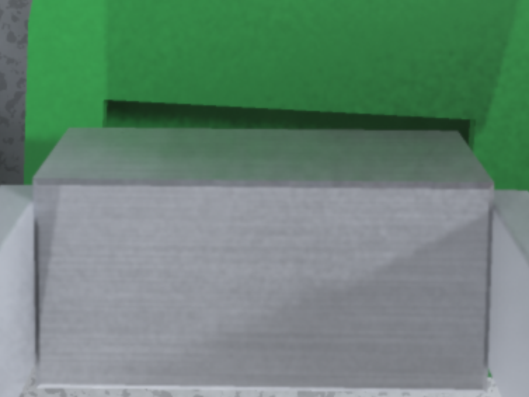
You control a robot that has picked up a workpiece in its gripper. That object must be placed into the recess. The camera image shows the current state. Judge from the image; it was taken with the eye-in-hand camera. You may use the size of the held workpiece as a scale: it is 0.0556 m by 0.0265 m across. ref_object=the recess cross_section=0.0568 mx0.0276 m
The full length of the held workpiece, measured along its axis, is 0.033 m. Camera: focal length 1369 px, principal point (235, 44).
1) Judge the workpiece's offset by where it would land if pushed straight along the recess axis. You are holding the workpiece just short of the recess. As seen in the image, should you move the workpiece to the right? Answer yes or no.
Yes
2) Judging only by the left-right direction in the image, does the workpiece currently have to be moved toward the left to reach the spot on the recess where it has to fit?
No
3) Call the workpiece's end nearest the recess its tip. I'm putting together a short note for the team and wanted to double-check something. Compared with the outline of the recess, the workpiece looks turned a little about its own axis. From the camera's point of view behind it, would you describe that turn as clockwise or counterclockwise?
Counterclockwise
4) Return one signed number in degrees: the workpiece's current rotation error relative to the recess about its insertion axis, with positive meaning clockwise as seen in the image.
-3
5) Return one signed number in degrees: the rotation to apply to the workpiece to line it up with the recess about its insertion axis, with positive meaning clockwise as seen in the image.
3
